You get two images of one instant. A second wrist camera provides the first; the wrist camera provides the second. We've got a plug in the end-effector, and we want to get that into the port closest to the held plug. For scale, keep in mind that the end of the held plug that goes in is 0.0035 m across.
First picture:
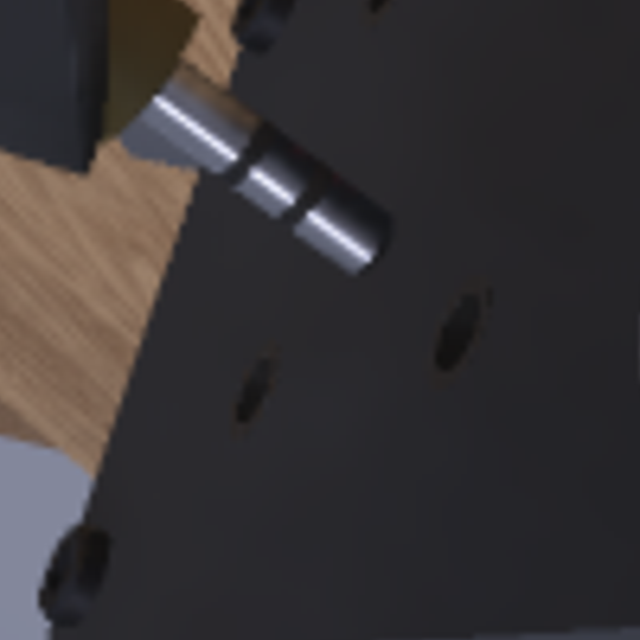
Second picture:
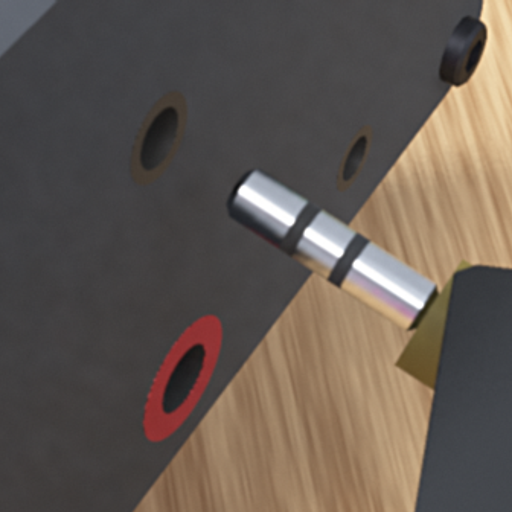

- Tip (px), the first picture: [378, 250]
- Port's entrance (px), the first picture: [458, 332]
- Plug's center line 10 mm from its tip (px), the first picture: [216, 128]
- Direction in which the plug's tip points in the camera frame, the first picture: [0.78, 0.58, 0.22]
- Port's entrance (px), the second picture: [158, 138]
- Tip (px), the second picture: [237, 188]
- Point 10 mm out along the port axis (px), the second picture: [301, 206]
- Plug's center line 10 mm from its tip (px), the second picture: [373, 276]
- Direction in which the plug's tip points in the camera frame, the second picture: [-0.84, -0.54, 0.00]
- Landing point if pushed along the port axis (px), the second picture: [170, 156]
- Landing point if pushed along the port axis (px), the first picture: [464, 287]

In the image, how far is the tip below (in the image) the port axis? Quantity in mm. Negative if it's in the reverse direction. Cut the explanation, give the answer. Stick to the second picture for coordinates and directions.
0.7

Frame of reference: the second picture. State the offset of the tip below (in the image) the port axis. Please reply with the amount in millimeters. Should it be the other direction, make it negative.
0.7

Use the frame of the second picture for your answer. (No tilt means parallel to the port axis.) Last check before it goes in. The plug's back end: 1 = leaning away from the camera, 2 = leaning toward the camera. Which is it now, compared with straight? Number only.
1

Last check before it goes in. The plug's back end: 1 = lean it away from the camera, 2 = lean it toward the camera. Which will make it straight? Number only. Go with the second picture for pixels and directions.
2

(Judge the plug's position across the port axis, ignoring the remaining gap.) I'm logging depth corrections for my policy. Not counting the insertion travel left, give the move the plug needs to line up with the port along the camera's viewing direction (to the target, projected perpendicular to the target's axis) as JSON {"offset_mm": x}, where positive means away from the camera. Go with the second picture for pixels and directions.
{"offset_mm": -2.6}

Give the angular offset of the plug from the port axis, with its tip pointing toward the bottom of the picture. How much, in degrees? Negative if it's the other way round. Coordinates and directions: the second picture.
-8

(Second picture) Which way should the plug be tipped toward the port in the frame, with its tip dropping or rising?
dropping
